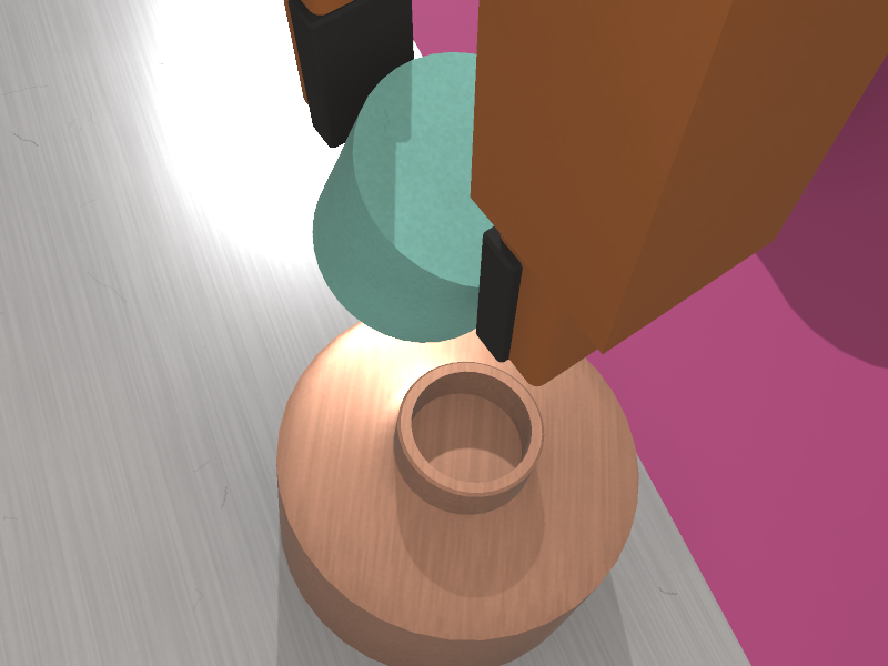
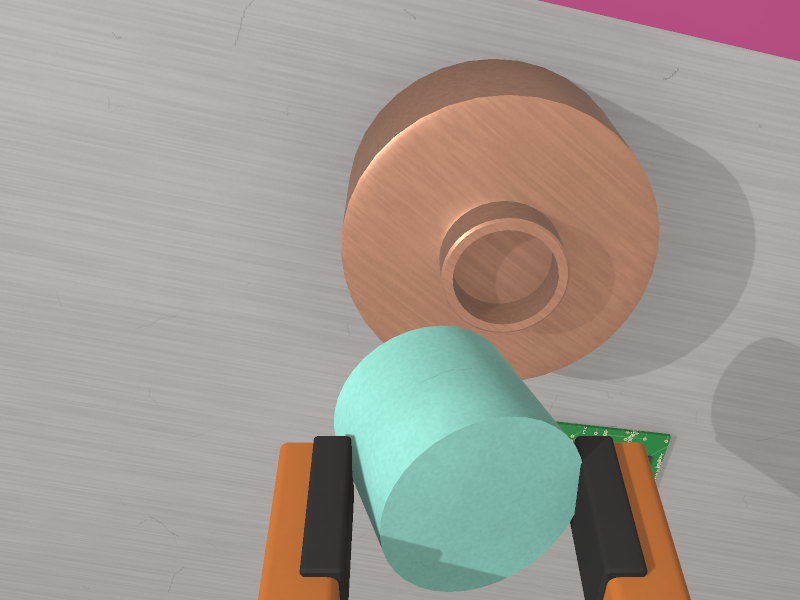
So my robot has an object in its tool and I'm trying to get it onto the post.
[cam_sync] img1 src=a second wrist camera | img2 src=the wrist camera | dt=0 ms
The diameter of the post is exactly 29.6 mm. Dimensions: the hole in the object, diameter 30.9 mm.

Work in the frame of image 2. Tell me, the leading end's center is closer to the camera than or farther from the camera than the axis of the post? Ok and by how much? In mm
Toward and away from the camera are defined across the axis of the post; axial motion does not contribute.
Farther, 2.3 mm
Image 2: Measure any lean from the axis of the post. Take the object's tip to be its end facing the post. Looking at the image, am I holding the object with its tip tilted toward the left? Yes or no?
Yes
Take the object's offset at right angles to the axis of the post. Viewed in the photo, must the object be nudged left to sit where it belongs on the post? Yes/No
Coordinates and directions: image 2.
No
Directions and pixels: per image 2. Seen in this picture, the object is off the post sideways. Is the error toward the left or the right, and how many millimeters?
Toward the left, 20.2 mm
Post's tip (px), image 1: [471, 425]
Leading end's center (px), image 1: [416, 240]
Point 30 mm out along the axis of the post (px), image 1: [499, 350]
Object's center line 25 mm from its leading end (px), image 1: [467, 179]
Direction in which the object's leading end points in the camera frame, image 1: [-0.31, 0.26, 0.91]
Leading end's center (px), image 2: [423, 406]
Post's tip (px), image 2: [505, 278]
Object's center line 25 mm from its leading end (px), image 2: [474, 491]
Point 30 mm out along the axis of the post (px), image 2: [522, 348]
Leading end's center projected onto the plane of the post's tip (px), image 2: [419, 299]
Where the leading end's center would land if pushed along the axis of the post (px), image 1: [394, 362]
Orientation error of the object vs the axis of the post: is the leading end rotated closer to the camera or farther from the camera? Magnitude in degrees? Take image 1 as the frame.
Farther, 12 degrees
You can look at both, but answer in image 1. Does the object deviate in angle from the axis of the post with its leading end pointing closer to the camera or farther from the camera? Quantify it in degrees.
Farther, 12 degrees
